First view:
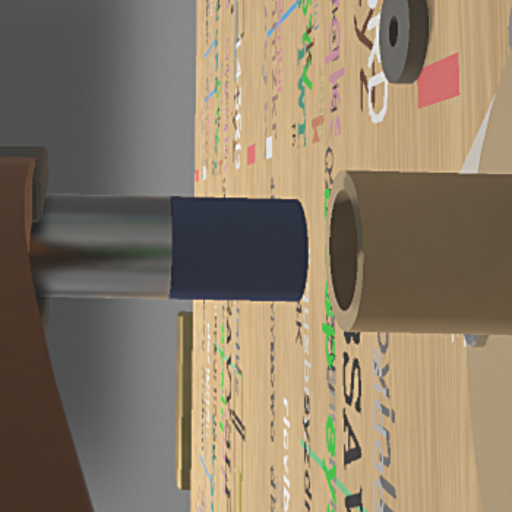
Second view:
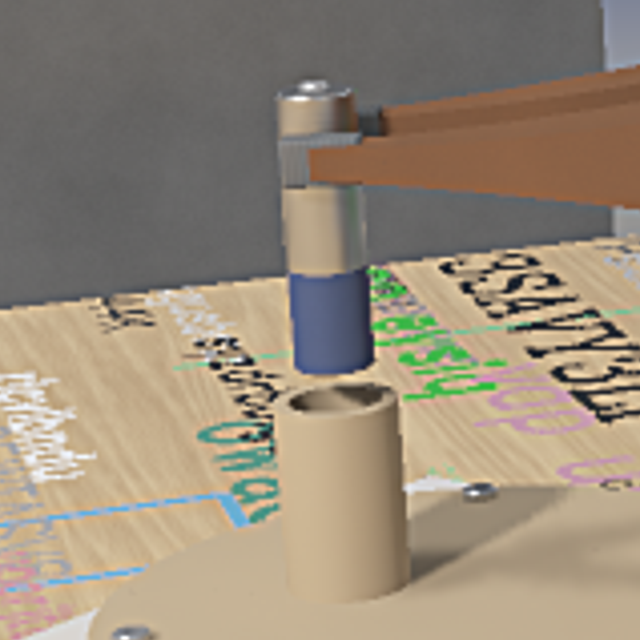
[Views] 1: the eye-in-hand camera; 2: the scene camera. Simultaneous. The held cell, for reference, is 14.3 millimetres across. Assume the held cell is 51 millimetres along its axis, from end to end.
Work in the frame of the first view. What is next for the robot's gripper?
It's lined up and straight, so push it straight in.
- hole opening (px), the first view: (342, 249)
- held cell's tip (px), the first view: (299, 249)
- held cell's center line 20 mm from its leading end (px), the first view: (158, 246)
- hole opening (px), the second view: (335, 399)
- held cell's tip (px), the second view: (335, 366)
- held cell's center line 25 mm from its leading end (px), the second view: (324, 229)
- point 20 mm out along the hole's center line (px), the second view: (327, 291)
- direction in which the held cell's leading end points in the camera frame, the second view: [0.03, 0.96, 0.27]
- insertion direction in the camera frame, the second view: [0.03, 0.96, 0.27]
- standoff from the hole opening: 6.2 mm
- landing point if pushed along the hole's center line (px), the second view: (337, 399)
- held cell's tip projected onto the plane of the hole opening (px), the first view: (343, 250)

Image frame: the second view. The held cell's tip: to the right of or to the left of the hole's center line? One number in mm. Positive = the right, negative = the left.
+0.4
